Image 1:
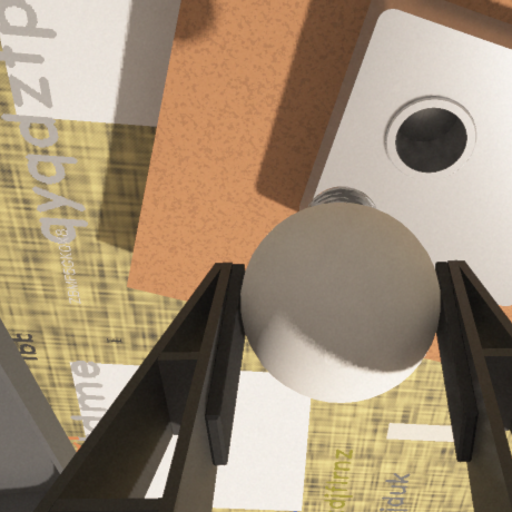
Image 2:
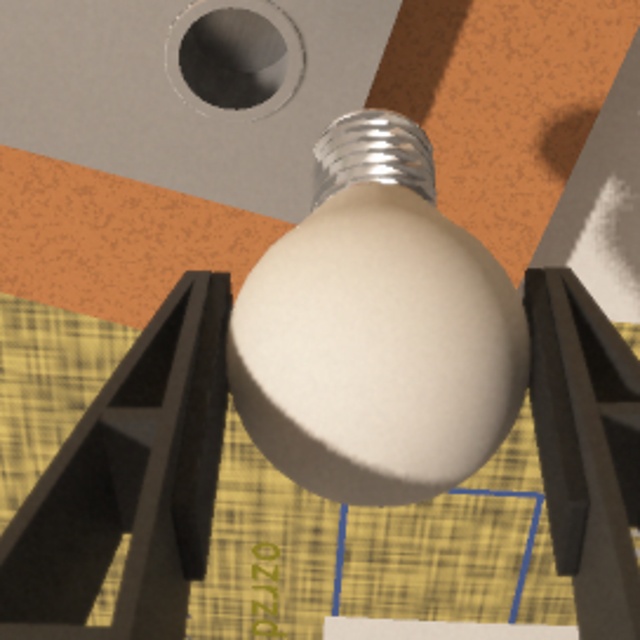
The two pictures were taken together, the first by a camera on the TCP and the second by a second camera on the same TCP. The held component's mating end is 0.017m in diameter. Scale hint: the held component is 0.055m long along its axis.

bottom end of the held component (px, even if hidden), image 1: (342, 220)
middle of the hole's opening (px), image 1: (431, 141)
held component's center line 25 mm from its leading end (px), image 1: (341, 270)
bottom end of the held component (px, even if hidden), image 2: (372, 154)
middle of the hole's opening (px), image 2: (233, 59)
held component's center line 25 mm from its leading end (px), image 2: (376, 278)
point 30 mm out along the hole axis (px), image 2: (212, 135)
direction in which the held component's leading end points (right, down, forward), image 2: [-0.03, -0.74, 0.67]
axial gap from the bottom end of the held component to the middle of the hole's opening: 36.5 mm
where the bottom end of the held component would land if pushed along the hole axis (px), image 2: (372, 59)
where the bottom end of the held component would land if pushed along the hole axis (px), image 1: (341, 140)
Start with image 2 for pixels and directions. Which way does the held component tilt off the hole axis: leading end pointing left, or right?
left
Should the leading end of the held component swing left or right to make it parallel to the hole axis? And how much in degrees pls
2.7 degrees right
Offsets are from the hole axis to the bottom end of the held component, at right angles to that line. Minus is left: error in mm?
22.9 mm
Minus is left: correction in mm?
-22.9 mm
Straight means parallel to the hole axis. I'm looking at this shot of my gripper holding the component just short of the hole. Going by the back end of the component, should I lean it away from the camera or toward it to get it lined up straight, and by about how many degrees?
Toward the camera, 11.4°
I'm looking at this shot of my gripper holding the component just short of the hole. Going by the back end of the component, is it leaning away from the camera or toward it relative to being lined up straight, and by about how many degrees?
Away from the camera, 11.4°
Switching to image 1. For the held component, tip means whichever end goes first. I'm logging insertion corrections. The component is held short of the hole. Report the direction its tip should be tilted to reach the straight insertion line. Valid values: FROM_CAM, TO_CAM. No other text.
TO_CAM
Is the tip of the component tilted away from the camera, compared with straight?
Yes
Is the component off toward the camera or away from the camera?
toward the camera
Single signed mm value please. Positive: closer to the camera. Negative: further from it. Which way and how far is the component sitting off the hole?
3.4
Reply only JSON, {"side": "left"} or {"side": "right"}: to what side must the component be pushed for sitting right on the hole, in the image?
{"side": "right"}
